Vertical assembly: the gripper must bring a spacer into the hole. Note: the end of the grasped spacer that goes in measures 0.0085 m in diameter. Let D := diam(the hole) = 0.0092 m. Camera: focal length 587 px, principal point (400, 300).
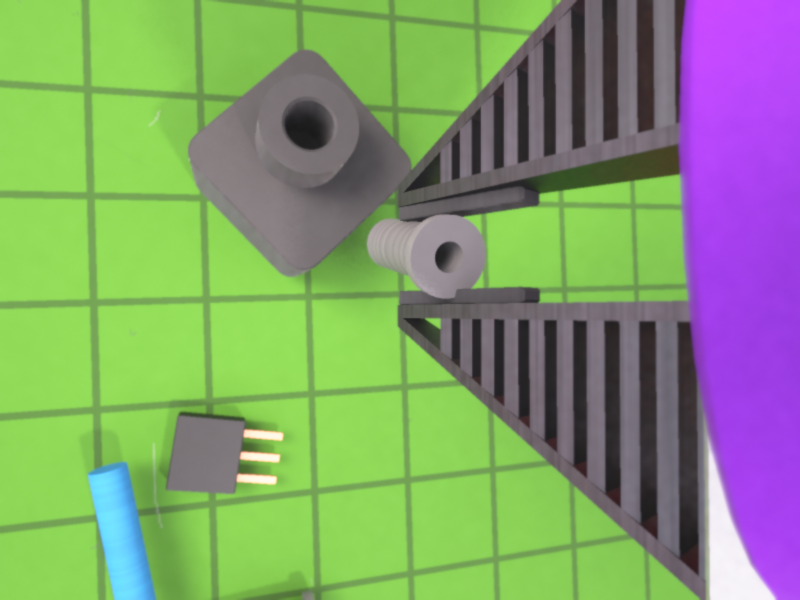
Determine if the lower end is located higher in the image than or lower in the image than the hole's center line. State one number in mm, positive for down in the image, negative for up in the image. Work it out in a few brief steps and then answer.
Lower end at (390, 243), hole at (310, 124)
Gap along the axis ≈ 10.9 mm
Pushed straight in, it lands at (375, 250)
Its miss has a component of 121.8 px down in the image
Scale that way ≈ 5.36 px/mm
Offset = 121.8 / 5.36 = 22.7 mm
Answer: 22.7
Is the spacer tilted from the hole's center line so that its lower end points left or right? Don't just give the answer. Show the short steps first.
Lower end at (390, 243)
20 mm back along its center line: (442, 255)
If it were straight, that would be at (429, 227)
The difference has a component of 13.9 px right
At about 6.79 px/mm, that's 13.9 / 6.79 = 2.0 mm
Its rear end leans asin(2.0 / 20) = 6° that way, so its lower end points left
Answer: Left
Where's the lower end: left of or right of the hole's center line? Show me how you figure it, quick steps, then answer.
Lower end at (390, 243), hole at (310, 124)
Gap along the axis ≈ 10.9 mm
Pushed straight in, it lands at (375, 250)
Its miss has a component of 65.6 px right
Scale that way ≈ 5.32 px/mm
Offset = 65.6 / 5.32 = 12.3 mm
Answer: Right
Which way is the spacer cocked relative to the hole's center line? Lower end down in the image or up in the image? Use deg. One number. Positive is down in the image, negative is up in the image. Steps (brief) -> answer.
Lower end at (390, 243)
20 mm back along its center line: (442, 255)
If it were straight, that would be at (429, 227)
The difference has a component of 27.4 px down in the image
At about 7.19 px/mm, that's 27.4 / 7.19 = 3.8 mm
Its rear end leans asin(3.8 / 20) = 11° that way, so its lower end points up in the image
Answer: -11
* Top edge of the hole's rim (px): (310, 99)
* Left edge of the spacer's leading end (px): (367, 243)
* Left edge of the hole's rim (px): (284, 121)
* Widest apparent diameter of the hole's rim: 52 px
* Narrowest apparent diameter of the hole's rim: 47 px
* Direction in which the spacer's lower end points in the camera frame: [-0.37, -0.17, 0.91]
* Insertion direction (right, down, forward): [-0.28, 0.02, 0.96]
